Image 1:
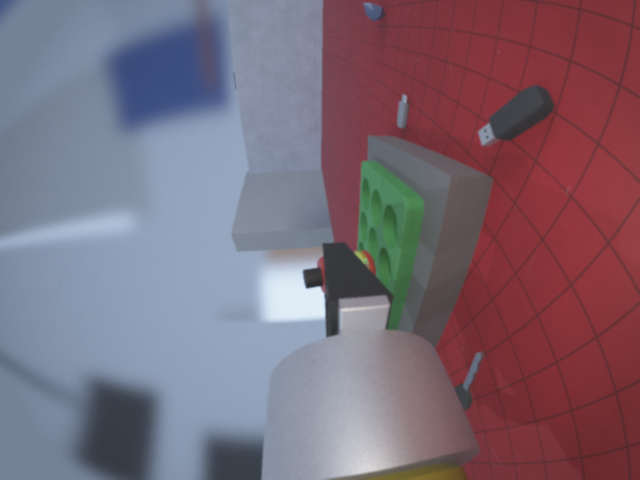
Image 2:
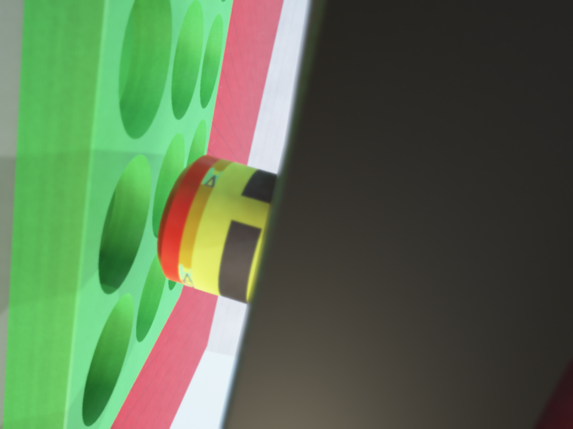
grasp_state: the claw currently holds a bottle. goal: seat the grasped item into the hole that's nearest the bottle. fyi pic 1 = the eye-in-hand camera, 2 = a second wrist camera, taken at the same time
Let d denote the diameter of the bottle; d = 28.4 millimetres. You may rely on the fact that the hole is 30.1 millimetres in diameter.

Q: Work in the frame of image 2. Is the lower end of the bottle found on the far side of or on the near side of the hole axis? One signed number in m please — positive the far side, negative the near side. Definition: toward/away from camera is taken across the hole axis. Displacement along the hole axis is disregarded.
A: 0.0031
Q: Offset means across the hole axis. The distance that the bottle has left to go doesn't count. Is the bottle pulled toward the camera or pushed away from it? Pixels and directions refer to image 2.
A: pushed
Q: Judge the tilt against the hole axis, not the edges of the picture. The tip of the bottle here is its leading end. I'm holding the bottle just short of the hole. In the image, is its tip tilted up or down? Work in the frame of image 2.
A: Up
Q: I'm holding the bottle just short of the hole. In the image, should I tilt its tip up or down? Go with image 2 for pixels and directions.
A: Down
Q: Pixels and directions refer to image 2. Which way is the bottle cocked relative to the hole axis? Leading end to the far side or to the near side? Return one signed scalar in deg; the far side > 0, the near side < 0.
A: 9
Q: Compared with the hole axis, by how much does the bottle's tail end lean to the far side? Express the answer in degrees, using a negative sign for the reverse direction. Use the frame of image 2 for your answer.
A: -9
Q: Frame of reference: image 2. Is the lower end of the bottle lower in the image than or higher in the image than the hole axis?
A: higher
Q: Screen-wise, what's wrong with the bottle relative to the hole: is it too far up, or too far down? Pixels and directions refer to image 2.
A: It's too far up on the screen.
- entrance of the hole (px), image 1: (384, 267)
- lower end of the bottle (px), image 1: (369, 268)
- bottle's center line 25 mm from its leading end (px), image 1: (338, 273)
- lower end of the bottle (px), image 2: (183, 214)
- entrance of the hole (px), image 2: (127, 224)
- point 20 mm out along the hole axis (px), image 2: (220, 244)
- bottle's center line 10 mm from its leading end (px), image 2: (225, 227)
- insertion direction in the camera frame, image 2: [-0.98, -0.22, -0.04]
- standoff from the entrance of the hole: 0.0103 m
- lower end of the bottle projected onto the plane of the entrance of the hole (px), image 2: (136, 204)
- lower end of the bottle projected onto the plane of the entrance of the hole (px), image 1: (382, 267)
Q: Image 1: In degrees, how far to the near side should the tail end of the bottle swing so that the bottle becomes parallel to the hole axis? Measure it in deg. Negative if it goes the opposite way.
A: -8
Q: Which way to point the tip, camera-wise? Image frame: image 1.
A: Toward the camera.
